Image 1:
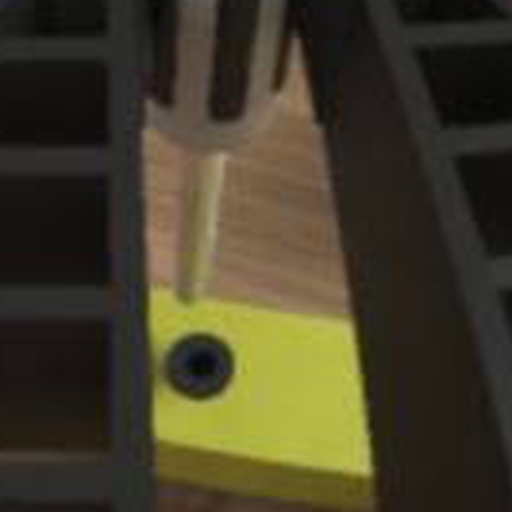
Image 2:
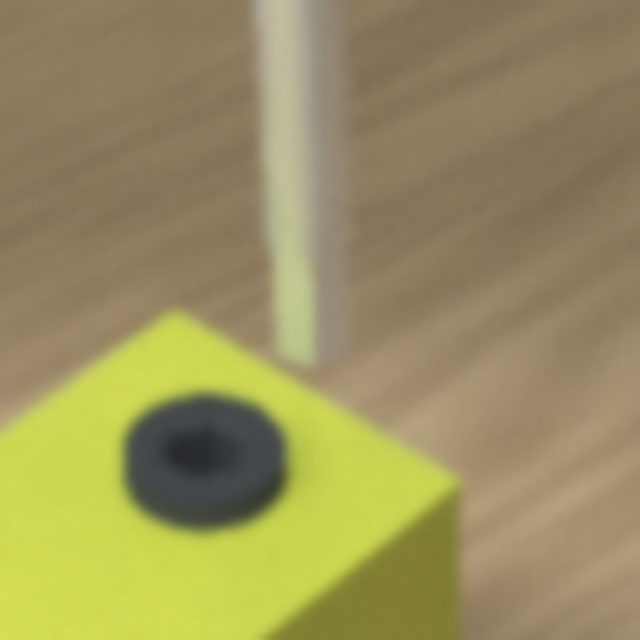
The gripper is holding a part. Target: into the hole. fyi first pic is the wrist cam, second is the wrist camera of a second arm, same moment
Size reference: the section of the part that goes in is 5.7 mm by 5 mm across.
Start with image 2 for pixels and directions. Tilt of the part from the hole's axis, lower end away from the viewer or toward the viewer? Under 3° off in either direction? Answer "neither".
neither

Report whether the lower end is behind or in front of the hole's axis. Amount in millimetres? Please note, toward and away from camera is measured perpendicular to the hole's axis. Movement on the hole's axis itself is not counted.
in front, 2 mm

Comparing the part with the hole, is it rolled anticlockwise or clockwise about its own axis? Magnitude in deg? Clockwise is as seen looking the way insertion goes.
Unclear from this view: probably between 12° anticlockwise and 41° anticlockwise. A closer look or another angle would help.

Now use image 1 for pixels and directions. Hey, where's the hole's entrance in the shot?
(200, 363)

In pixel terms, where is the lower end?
(189, 294)

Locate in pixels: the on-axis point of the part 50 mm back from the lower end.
(207, 113)

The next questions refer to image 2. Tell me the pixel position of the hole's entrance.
(204, 446)

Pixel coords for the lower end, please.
(312, 345)

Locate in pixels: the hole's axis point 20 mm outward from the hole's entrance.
(188, 231)

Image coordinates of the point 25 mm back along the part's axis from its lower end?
(302, 52)

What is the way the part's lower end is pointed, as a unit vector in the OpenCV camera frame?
[-0.06, 0.64, 0.76]

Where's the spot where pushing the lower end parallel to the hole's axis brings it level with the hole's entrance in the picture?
(317, 463)

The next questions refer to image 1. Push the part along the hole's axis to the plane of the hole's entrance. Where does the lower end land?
(186, 322)
